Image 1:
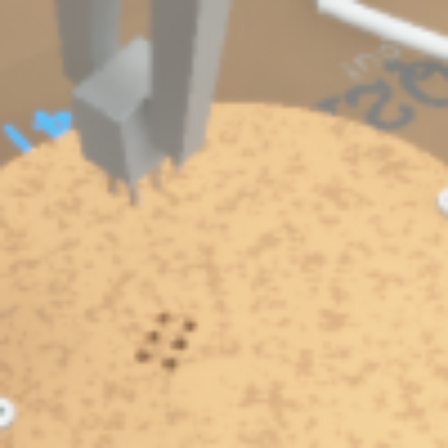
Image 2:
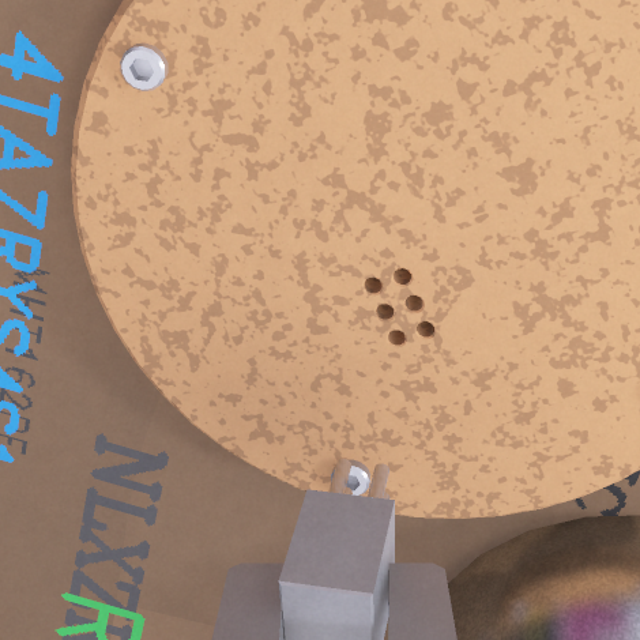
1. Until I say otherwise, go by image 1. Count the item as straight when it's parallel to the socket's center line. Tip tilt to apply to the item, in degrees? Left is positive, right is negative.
+7°

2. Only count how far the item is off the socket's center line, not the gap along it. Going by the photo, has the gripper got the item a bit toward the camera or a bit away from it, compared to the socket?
A bit toward the camera, 4.0 mm.

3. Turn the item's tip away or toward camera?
toward

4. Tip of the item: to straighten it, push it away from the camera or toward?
Toward

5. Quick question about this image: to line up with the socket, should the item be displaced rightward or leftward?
It should be displaced rightward.

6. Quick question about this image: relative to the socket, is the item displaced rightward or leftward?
It's displaced leftward.

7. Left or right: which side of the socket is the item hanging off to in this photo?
left

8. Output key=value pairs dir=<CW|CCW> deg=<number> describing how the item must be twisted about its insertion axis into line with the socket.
dir=CCW deg=23

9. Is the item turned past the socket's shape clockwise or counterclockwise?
clockwise
